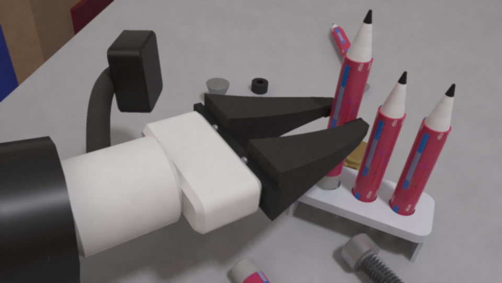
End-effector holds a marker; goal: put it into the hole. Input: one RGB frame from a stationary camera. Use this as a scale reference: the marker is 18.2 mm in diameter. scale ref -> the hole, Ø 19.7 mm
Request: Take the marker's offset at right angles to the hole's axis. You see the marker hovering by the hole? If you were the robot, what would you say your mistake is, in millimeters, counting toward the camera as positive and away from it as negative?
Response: +2 mm

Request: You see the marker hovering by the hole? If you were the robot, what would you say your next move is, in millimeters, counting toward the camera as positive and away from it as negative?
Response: -2 mm

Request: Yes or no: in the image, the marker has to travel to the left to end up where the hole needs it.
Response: No

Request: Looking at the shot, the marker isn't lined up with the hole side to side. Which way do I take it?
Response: Right

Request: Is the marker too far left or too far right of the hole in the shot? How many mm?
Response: Left, 1 mm
